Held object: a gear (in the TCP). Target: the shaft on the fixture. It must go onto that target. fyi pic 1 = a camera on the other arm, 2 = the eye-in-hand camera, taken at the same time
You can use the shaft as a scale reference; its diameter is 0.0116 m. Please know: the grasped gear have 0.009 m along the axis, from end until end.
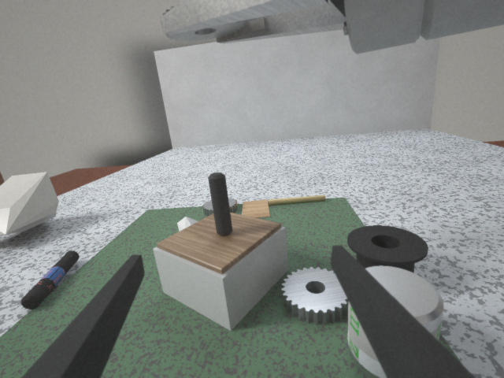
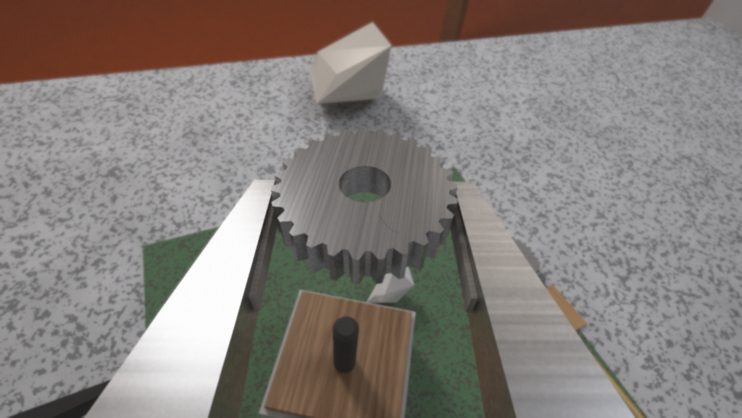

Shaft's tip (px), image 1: (216, 173)
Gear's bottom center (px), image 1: (205, 31)
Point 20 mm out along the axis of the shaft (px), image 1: (211, 143)
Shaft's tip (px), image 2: (345, 327)
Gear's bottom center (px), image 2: (364, 209)
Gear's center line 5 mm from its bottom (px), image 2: (364, 195)
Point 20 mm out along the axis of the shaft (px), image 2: (346, 305)
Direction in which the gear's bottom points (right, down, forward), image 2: [-0.02, 0.68, 0.74]
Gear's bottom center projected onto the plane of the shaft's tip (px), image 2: (354, 337)
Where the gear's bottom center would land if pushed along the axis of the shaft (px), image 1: (224, 172)
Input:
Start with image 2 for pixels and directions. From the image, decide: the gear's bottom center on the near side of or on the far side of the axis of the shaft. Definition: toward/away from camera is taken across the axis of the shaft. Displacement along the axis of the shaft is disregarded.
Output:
Near side
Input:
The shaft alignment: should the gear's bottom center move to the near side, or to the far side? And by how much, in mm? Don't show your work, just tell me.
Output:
Far side, 4.4 mm
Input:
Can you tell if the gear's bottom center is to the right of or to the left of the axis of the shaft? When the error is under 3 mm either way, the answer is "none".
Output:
Right
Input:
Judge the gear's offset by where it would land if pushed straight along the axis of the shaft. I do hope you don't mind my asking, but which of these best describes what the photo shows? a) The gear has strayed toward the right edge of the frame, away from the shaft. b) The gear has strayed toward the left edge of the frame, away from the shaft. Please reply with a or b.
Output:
a
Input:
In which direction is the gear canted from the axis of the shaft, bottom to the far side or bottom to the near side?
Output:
Near side
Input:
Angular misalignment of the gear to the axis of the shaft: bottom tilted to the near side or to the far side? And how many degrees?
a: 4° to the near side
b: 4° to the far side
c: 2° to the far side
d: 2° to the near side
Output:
d
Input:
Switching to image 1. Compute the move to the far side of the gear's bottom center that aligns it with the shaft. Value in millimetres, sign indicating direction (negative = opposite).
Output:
-0.4
